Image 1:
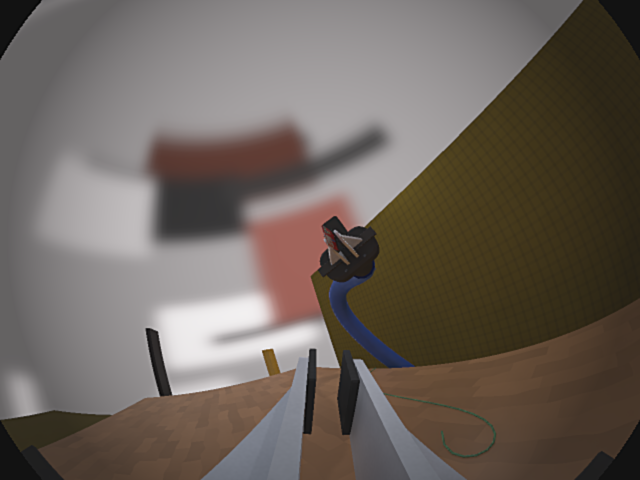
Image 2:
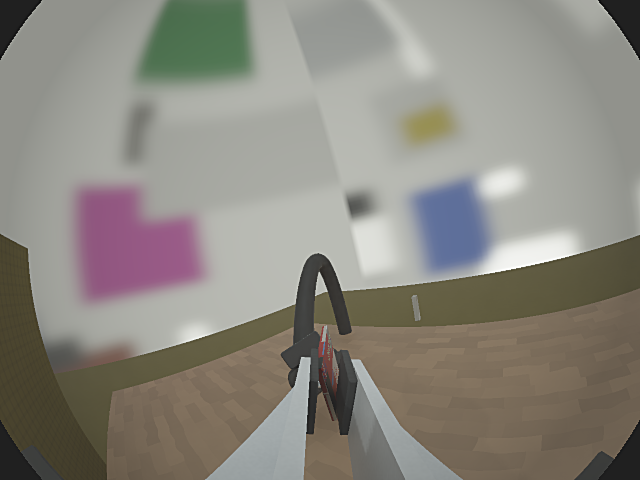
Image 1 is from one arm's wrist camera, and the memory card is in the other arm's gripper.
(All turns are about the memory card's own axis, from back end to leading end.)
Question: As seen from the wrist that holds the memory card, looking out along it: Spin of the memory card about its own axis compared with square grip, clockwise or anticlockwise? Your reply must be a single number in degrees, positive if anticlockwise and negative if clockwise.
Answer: 17.7
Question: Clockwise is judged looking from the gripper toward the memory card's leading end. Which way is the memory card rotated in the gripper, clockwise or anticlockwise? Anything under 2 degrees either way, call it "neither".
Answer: anticlockwise
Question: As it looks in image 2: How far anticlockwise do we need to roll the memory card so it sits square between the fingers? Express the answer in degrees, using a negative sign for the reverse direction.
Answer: -17.7
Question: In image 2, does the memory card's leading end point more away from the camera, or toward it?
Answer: away
